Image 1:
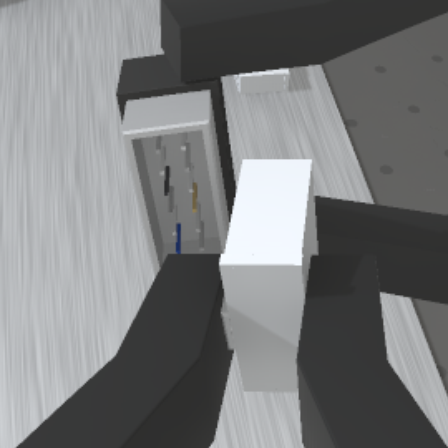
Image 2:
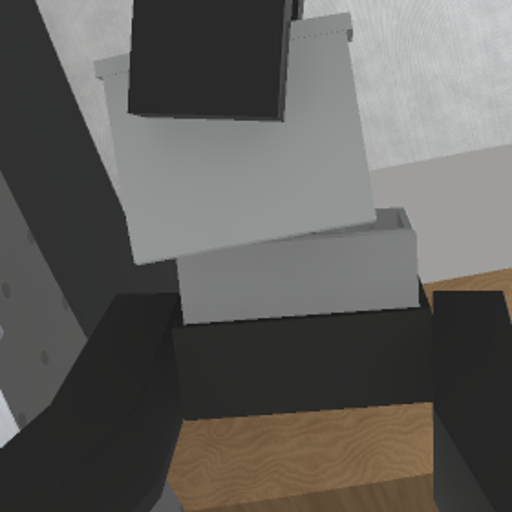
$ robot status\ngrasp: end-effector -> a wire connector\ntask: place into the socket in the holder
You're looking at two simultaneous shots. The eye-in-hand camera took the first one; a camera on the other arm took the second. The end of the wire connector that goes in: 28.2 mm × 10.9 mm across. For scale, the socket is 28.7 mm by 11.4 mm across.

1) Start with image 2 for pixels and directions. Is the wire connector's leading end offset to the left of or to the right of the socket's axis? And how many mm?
left, 4.9 mm
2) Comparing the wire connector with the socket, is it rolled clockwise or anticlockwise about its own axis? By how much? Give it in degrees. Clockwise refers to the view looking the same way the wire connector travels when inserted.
clockwise, 1°
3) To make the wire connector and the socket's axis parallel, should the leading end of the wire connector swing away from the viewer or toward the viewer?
away
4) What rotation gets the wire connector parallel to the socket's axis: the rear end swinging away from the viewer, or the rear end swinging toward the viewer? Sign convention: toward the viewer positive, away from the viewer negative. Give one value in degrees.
10
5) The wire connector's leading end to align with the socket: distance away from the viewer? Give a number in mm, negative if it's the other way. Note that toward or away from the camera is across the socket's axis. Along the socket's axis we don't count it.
16.7
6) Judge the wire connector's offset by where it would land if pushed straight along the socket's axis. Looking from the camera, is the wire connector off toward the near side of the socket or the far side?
Near side
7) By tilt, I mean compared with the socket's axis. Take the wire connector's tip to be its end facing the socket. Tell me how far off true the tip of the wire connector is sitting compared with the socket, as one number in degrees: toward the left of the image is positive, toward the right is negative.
-5°
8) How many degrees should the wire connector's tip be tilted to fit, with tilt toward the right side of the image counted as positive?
-5°
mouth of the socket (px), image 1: (180, 207)
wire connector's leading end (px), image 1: (283, 223)
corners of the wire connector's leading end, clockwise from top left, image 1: (243, 157), (312, 157), (320, 280), (259, 280)
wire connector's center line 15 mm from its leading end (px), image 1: (275, 289)
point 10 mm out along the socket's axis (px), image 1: (179, 244)
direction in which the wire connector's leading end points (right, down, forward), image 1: [0.01, -0.76, 0.65]
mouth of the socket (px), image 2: (296, 225)
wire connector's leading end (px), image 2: (258, 239)
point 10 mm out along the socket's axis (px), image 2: (290, 152)
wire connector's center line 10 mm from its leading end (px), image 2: (244, 156)
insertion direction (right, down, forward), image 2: [0.03, 0.93, 0.36]
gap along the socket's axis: 2.5 mm
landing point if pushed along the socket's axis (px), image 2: (260, 260)
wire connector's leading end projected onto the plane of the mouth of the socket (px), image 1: (282, 214)
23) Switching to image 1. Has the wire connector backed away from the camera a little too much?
Yes
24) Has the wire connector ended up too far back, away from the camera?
Yes
